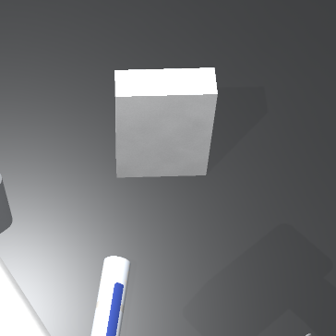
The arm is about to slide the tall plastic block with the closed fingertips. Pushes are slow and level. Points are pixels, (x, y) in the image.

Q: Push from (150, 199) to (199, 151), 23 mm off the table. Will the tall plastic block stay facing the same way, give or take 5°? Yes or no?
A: No
